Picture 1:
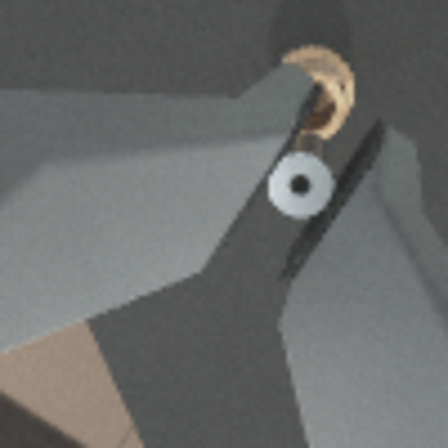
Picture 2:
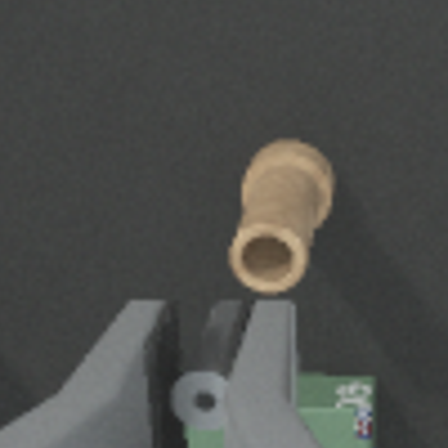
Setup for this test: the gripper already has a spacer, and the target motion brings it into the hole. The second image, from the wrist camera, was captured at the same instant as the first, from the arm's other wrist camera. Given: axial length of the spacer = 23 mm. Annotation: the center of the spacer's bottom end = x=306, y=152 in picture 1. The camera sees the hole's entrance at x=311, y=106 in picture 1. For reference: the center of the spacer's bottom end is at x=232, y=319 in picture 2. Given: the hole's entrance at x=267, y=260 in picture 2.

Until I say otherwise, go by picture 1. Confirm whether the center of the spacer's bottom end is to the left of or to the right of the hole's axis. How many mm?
Left, 0.6 mm
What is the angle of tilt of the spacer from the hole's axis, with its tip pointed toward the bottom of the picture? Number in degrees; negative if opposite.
-2
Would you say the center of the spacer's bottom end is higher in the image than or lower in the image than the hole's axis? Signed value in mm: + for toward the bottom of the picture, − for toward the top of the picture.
3.8
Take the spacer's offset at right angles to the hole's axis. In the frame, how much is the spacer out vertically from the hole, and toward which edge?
3.8 mm, toward the bottom edge
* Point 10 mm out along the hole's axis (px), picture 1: x=310, y=113
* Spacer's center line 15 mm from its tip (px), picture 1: x=302, y=172
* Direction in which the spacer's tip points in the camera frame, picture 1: [-0.04, -0.14, 0.99]
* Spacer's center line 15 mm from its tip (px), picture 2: x=215, y=369
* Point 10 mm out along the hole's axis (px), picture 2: x=260, y=288
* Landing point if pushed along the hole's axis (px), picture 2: x=256, y=240
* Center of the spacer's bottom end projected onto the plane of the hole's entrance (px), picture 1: x=308, y=128
